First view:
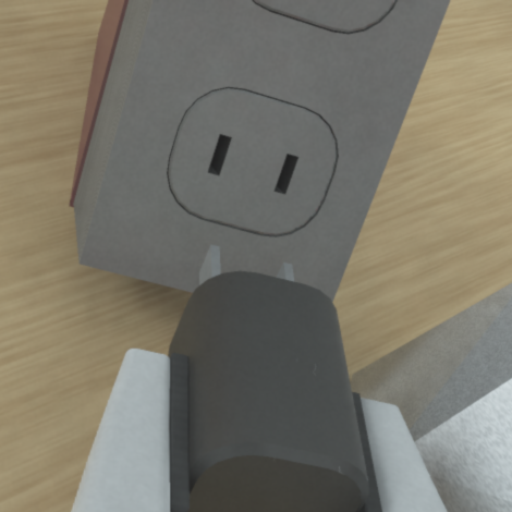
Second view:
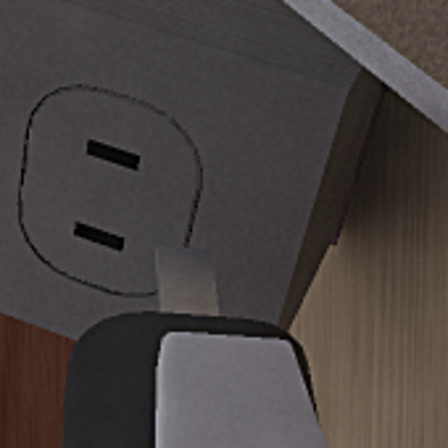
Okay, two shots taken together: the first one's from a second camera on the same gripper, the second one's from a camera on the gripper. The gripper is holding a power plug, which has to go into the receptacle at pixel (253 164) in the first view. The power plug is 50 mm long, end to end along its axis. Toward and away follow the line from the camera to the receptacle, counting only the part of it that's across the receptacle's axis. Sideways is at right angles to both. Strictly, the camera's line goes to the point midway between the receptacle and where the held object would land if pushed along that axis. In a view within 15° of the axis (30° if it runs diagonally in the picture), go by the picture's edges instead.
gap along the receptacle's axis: 14.4 mm

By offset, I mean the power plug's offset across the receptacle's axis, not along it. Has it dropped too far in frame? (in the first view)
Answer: Yes

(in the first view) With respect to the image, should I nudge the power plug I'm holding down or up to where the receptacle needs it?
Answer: up

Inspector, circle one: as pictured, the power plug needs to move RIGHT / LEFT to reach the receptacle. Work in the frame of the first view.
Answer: Right
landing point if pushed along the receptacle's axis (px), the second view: (213, 230)

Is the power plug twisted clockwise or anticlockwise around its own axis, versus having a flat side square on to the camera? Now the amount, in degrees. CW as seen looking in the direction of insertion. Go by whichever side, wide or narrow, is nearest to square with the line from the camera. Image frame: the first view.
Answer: clockwise, 23°

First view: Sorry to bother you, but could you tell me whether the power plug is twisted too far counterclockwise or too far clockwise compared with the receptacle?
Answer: Counterclockwise

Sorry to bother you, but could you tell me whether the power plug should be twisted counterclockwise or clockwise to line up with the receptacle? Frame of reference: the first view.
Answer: Clockwise

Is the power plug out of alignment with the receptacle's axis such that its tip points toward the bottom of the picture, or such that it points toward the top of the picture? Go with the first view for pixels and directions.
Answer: up

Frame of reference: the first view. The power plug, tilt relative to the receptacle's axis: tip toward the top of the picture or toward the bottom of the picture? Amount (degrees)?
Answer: up, 21°
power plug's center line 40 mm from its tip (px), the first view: (259, 455)
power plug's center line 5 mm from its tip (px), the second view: (177, 320)
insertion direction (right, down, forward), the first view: [-0.10, -0.37, 0.92]
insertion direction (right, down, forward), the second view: [0.40, -0.58, 0.70]
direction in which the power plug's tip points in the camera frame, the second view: [0.03, -0.68, 0.73]
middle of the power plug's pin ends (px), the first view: (245, 267)

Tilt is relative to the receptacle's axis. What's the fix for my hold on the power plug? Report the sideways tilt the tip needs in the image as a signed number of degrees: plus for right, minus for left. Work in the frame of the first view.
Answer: -7°

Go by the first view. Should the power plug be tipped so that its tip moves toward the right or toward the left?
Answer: Its tip should move toward the left.
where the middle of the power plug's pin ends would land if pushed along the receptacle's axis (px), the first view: (229, 242)
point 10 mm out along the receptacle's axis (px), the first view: (265, 177)
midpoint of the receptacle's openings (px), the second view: (105, 196)
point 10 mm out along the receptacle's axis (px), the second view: (75, 236)
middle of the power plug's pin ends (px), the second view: (175, 292)
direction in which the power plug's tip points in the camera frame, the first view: [0.03, -0.68, 0.73]
